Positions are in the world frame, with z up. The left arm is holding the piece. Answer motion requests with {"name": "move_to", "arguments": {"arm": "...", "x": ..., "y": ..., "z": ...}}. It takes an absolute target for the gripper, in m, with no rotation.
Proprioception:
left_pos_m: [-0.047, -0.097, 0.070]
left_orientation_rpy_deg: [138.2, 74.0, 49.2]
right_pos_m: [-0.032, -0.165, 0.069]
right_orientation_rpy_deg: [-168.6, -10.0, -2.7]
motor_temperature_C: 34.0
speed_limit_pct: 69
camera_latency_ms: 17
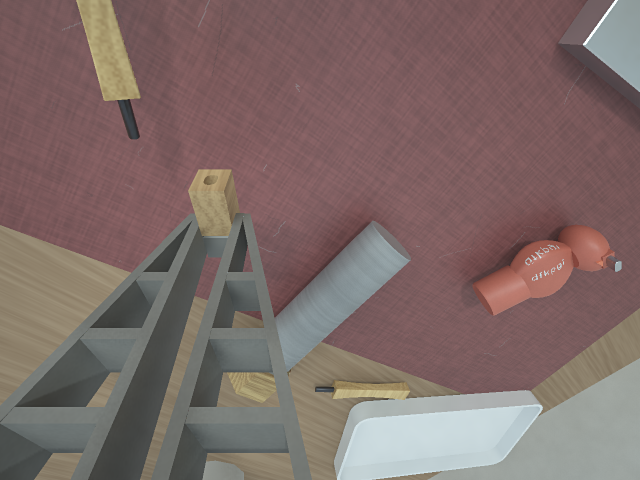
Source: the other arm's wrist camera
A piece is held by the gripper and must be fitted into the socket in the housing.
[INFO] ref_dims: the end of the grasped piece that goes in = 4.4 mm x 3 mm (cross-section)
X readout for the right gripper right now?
-0.032 m
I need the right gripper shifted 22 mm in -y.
{"name": "move_to", "arguments": {"arm": "right", "x": -0.032, "y": -0.187, "z": 0.069}}
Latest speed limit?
69%
